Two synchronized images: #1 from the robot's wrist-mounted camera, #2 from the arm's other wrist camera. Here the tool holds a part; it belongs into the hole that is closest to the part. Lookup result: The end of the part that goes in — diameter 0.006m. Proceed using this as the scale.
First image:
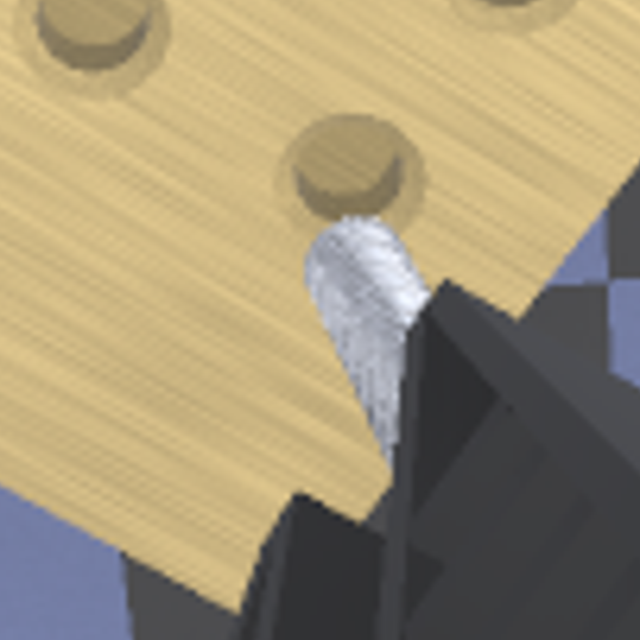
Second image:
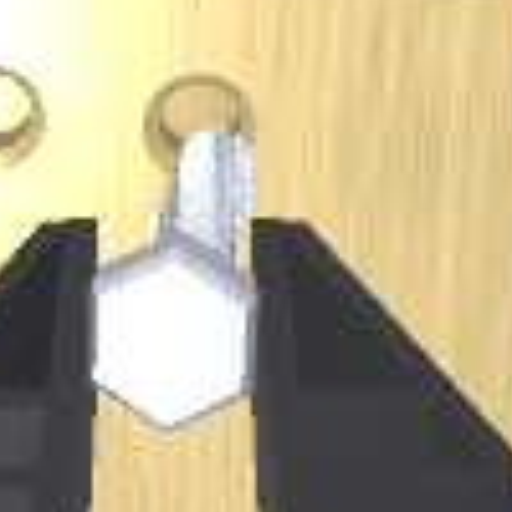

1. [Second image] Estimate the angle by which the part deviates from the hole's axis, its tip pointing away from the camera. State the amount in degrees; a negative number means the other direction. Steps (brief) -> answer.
If it were straight, the part would be seen about 23° from end-on
It's seen about 16° from end-on
Its rear end leans 23 - 16 = 7° closer to the camera, so its tip points farther from the camera
=> 7

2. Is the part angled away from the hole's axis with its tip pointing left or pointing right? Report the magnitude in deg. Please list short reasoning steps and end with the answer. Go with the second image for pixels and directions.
Tip at (216, 165)
30 mm back along its center line: (180, 306)
If it were straight, that would be at (226, 364)
The difference has a component of 44.2 px left
At about 17.04 px/mm, that's 44.2 / 17.04 = 2.6 mm
Its rear end leans asin(2.6 / 30) = 5° that way, so its tip points right
=> right, 5°

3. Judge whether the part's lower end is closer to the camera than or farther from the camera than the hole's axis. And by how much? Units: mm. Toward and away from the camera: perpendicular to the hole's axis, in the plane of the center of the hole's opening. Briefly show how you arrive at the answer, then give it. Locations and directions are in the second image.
The second image: tip at (216, 165), hole at (199, 128)
The first image: tip at (354, 263), hole at (350, 183)
Let g be the gap along the axis, d the offset away from the second image's camera, and s the offset to the right in the second image
s ≈ 1.1 mm
In the second image it looks 2.7 mm out along the axis: 0.37 g + 0.93 d - 0.01 s = 2.7
In the first image it looks 4.4 mm out along the axis: 0.42 g - 0.55 d + 0.72 s = 4.4
Solving: g = 8.2 mm, d = -0.3 mm
=> closer, 0.3 mm

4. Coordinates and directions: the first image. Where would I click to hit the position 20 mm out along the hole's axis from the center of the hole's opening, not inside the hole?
(375, 347)

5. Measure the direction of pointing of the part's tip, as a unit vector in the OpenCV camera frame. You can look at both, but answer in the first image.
[-0.21, -0.33, 0.92]

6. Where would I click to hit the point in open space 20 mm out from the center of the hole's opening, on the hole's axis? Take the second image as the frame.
(203, 238)

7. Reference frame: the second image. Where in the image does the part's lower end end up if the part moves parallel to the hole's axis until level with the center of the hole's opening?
(214, 124)

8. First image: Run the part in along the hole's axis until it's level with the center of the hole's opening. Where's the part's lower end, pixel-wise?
(345, 201)
